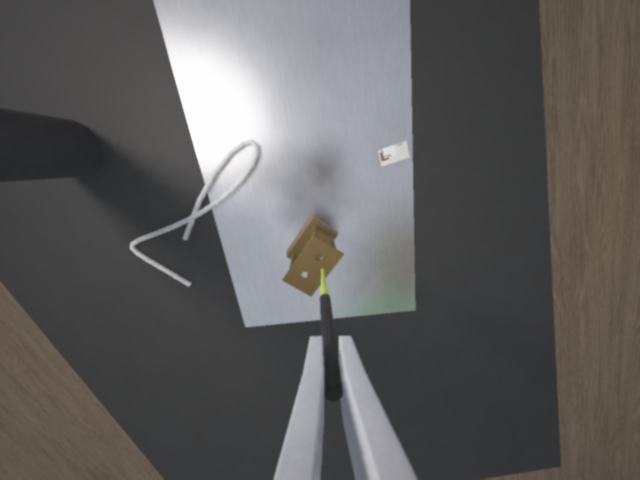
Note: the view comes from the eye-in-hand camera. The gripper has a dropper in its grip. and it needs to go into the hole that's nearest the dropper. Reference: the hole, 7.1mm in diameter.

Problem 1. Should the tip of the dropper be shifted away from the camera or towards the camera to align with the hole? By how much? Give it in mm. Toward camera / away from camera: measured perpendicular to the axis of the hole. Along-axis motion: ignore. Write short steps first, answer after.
Tip at (322, 268), hole at (318, 257)
Gap along the axis ≈ 9.3 mm
Pushed straight in, it lands at (321, 263)
Its miss has a component of 6.7 px away from the camera
Scale that way ≈ 1.04 px/mm
Offset = 6.7 / 1.04 = 6.4 mm
=> 6.4 mm towards

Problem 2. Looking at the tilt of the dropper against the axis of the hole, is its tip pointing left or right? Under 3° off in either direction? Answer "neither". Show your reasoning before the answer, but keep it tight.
Tip at (322, 268)
50 mm back along its center line: (324, 296)
If it were straight, that would be at (326, 303)
The difference has a component of 0.6 px left
At about 1.54 px/mm, that's 0.6 / 1.54 = 0.4 mm
Its rear end leans asin(0.4 / 50) = 0° that way
=> neither

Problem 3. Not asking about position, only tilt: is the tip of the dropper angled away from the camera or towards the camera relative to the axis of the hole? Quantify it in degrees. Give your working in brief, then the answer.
Tip at (322, 268)
50 mm back along its center line: (324, 296)
If it were straight, that would be at (326, 303)
The difference has a component of 6.9 px towards the camera
At about 1.31 px/mm, that's 6.9 / 1.31 = 5.3 mm
Its rear end leans asin(5.3 / 50) = 6° that way, so its tip points away from the camera
=> 6° away

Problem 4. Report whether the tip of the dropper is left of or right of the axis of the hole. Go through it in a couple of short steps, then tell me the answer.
Tip at (322, 268), hole at (318, 257)
Gap along the axis ≈ 9.3 mm
Pushed straight in, it lands at (321, 263)
Its miss has a component of 2.8 px right
Scale that way ≈ 1.14 px/mm
Offset = 2.8 / 1.14 = 2.5 mm
=> right
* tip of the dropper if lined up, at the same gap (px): (318, 261)
